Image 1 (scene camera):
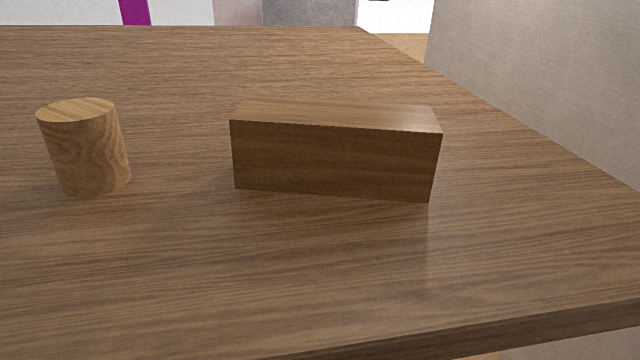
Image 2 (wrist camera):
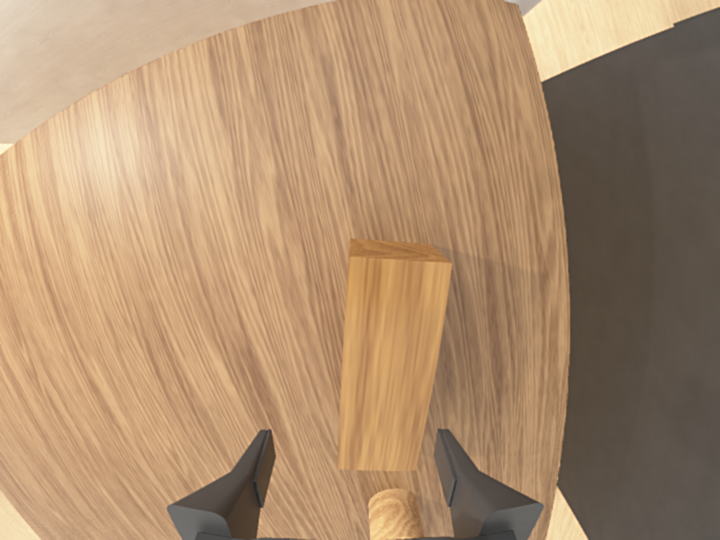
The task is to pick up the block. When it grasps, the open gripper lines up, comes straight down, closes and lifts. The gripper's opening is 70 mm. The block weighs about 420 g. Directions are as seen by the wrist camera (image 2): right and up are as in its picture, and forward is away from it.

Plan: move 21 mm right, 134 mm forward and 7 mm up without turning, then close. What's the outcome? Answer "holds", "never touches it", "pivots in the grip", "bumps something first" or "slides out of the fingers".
holds

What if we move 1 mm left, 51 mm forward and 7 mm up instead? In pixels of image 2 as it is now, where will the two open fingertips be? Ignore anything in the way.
[291, 391] and [415, 391]

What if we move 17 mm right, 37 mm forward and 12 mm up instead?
[319, 391] and [453, 388]

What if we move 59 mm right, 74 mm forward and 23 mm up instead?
[394, 355] and [502, 350]

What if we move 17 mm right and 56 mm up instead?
[309, 318] and [481, 316]

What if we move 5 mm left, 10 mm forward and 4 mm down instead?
[268, 440] and [419, 441]

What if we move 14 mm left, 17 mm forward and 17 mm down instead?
[256, 456] and [398, 459]

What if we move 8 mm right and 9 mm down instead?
[293, 461] and [452, 458]

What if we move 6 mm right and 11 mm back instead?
[282, 455] and [454, 452]
